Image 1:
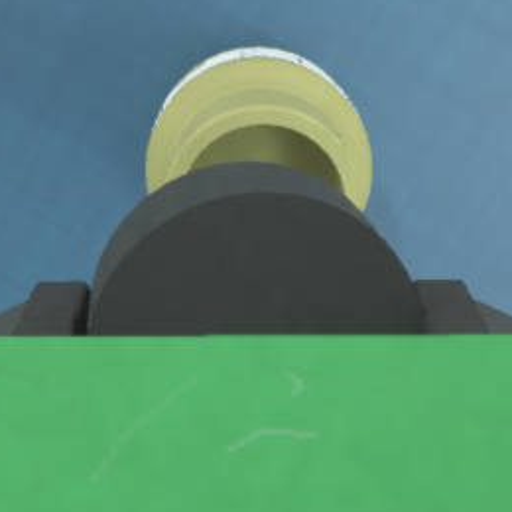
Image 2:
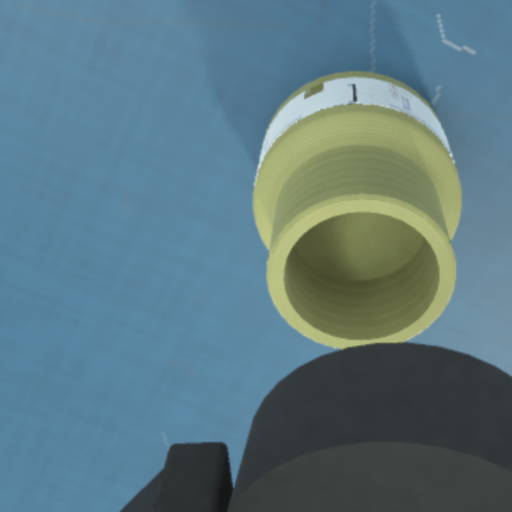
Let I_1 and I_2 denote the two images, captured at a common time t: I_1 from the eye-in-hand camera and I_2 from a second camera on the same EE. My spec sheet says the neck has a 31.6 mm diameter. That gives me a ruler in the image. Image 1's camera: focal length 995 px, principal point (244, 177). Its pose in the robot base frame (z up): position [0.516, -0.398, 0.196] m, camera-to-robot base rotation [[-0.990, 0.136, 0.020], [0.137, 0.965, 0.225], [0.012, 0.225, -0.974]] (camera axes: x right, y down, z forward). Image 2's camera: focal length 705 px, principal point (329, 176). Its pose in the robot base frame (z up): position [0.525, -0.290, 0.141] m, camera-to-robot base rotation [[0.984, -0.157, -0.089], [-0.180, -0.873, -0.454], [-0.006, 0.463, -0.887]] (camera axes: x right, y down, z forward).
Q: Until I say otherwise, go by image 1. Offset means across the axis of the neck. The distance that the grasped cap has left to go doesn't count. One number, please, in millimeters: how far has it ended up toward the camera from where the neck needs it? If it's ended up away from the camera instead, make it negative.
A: -2 mm

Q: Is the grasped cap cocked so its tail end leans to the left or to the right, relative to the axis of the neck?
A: right

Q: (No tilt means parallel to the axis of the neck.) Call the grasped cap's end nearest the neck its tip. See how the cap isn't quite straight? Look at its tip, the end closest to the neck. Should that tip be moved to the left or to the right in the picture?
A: Right

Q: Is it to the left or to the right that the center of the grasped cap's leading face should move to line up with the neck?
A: right

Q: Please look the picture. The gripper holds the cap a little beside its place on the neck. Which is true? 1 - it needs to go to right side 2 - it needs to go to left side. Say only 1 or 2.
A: 1

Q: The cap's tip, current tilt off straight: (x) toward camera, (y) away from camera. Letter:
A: x

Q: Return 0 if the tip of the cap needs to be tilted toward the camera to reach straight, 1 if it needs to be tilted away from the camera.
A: 1
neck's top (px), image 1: (263, 205)
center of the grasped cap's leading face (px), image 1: (243, 308)
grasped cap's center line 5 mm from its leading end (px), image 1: (248, 325)
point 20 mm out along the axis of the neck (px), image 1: (267, 242)
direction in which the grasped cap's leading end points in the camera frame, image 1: [-0.12, -0.25, 0.96]
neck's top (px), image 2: (361, 279)
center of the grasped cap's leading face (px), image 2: (403, 466)
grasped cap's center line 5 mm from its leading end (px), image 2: (402, 503)
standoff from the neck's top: 39 mm
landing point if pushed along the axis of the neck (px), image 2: (382, 267)
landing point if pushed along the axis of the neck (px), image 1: (240, 219)

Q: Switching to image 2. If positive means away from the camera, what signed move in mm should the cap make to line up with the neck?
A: +2 mm

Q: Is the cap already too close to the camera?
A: Yes

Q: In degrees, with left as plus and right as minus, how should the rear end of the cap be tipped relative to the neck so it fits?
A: -6°

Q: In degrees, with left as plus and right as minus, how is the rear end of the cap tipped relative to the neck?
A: +6°
